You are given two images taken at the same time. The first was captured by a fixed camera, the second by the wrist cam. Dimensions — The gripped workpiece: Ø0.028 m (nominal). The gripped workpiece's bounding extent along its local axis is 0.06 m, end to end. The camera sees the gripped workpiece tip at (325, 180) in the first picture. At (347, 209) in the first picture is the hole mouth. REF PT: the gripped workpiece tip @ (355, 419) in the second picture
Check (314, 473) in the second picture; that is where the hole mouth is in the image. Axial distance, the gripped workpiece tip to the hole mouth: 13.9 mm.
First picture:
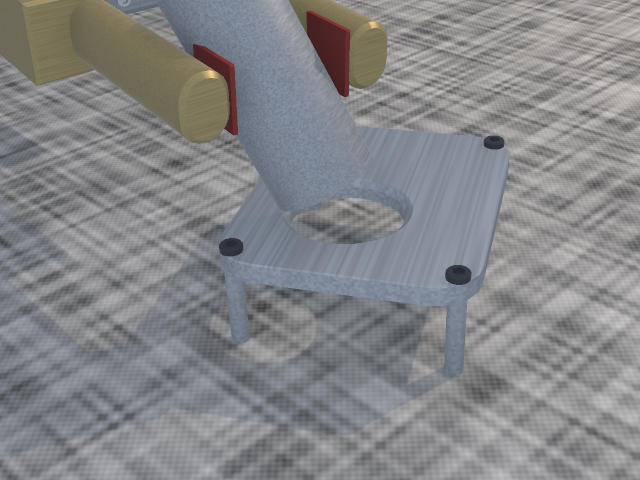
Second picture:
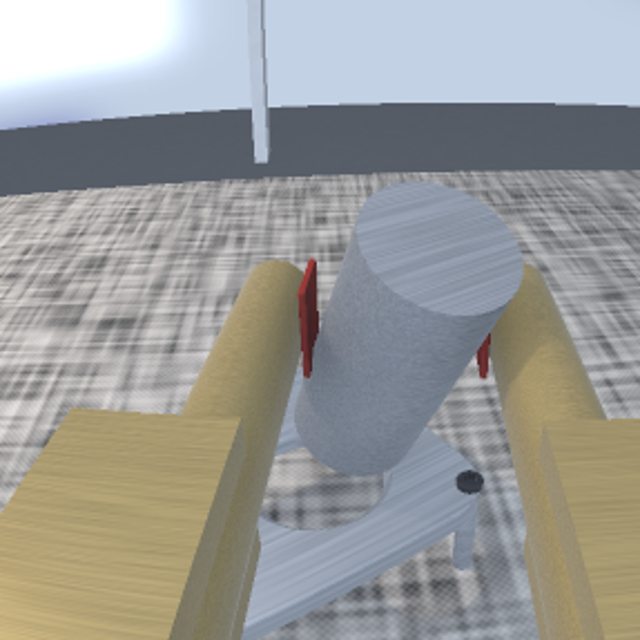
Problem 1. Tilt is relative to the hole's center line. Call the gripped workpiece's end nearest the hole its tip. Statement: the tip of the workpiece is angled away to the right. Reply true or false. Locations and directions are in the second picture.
false
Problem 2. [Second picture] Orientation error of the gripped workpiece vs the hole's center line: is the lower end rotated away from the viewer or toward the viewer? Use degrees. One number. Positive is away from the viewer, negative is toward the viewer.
24
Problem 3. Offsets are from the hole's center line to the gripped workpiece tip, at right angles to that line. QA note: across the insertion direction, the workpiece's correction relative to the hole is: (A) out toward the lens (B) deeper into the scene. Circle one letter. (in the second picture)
A
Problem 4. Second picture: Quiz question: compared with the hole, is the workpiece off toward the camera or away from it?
Away from it
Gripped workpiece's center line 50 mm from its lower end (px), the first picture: (227, 9)
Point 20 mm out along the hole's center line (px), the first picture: (345, 144)
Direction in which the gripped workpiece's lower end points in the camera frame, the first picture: [0.47, 0.81, 0.36]
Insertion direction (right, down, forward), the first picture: [0.04, 0.85, 0.53]
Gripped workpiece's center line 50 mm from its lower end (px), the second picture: (423, 282)
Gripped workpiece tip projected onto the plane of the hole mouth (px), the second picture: (357, 463)
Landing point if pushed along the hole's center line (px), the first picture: (326, 226)
